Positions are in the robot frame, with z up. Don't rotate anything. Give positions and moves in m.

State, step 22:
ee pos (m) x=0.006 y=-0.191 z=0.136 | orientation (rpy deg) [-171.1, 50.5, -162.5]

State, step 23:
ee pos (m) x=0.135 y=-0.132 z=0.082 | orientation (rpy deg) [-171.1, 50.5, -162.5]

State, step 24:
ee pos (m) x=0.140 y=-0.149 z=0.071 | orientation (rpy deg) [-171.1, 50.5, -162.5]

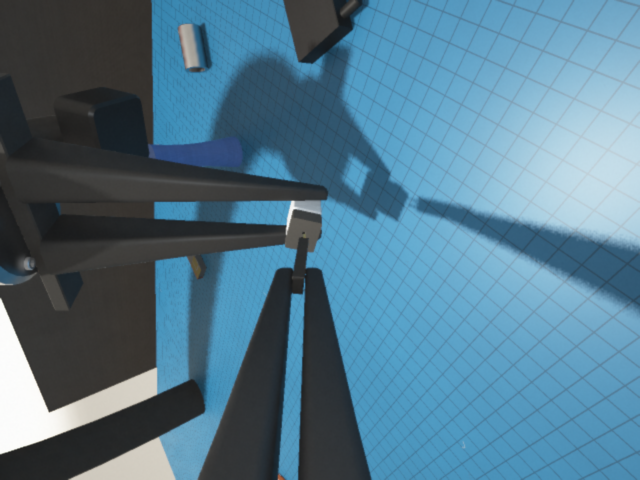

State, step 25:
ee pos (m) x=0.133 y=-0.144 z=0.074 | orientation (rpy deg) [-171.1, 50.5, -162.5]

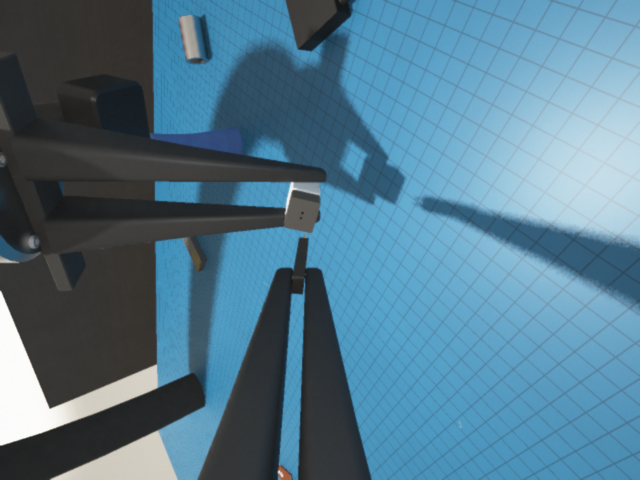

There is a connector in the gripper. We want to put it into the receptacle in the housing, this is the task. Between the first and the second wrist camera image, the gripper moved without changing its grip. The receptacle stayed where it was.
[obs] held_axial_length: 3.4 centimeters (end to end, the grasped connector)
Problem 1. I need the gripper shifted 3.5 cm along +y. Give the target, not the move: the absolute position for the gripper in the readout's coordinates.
x=0.133 y=-0.109 z=0.074

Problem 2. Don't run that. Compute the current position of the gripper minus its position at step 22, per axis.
x=0.127 y=0.047 z=-0.062
